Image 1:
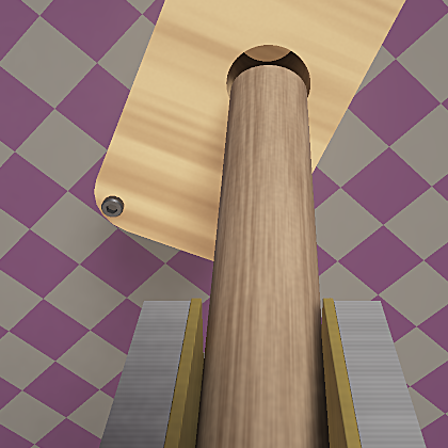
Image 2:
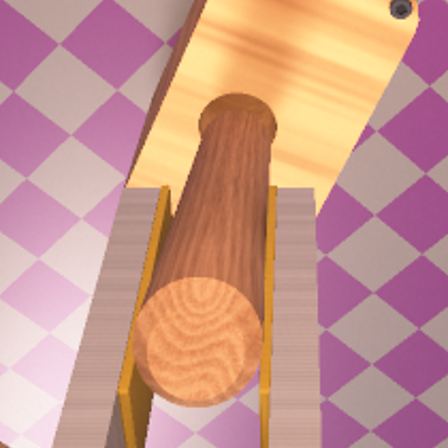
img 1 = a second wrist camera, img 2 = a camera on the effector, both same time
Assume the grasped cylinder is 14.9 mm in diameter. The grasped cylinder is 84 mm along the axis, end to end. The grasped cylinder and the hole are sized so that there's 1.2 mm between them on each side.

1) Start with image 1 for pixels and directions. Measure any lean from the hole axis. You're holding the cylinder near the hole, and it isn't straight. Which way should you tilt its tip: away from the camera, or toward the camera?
away
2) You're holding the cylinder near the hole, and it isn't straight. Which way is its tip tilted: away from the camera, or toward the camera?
toward
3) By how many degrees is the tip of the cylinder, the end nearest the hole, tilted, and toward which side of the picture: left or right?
2° to the right
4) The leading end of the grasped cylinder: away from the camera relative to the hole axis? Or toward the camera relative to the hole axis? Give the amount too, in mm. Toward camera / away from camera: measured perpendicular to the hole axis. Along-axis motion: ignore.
toward, 1.1 mm
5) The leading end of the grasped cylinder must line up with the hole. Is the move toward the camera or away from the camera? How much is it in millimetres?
away, 1.1 mm
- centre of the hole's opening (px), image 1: (268, 84)
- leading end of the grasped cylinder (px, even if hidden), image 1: (268, 87)
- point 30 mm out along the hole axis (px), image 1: (271, 162)
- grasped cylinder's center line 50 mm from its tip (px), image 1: (263, 361)
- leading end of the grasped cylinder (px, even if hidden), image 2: (236, 142)
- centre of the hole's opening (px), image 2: (237, 127)
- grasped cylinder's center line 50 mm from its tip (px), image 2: (219, 232)
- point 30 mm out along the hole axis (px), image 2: (226, 221)
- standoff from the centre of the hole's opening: 3.9 mm
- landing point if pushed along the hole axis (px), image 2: (237, 131)
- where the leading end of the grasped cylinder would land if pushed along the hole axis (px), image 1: (268, 79)
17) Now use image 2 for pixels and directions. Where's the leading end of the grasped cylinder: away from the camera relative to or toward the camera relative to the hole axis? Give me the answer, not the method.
away
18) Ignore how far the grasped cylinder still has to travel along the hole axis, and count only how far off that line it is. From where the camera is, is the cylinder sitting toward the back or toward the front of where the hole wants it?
back
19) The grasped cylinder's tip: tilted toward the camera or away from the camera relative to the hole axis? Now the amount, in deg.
away, 19 degrees
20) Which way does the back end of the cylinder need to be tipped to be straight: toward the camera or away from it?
The back end needs to be tipped away from the camera.
